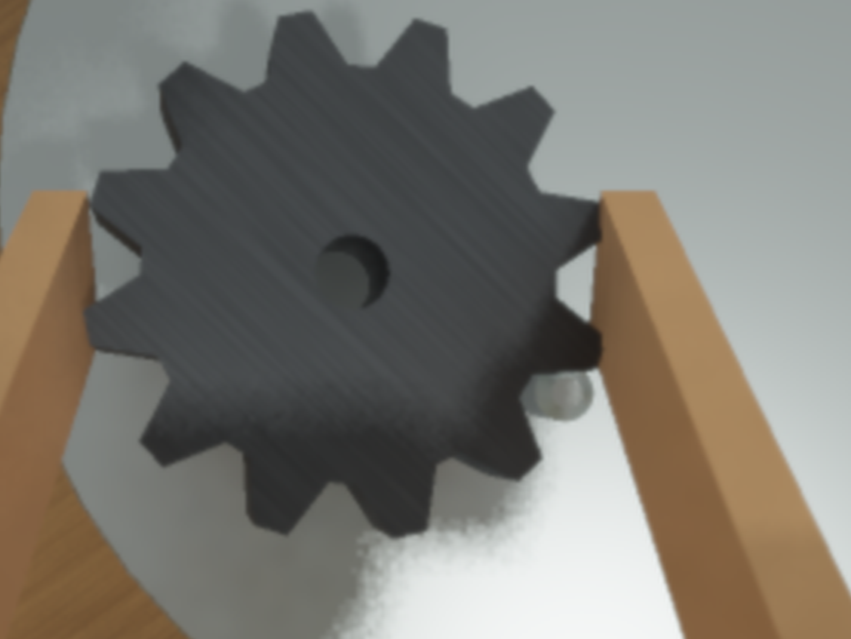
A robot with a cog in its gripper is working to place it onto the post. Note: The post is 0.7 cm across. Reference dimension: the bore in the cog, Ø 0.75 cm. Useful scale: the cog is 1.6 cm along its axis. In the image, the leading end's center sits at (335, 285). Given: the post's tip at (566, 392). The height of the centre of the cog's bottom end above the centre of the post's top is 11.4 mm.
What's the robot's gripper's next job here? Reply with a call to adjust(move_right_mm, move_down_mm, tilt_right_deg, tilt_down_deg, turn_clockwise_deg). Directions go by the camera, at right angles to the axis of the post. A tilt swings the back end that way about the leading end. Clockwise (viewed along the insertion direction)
adjust(27.1, 11.9, -6, 1, 0)

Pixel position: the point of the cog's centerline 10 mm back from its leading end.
(345, 277)

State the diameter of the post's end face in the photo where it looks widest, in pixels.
32 px

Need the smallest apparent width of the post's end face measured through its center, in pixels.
31 px

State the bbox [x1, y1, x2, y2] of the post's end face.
[551, 377, 582, 408]

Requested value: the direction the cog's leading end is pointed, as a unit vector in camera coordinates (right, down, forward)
[-0.11, 0.07, 0.99]

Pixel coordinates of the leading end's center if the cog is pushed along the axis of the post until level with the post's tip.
(336, 291)

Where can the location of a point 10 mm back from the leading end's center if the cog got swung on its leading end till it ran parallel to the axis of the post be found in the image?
(334, 279)
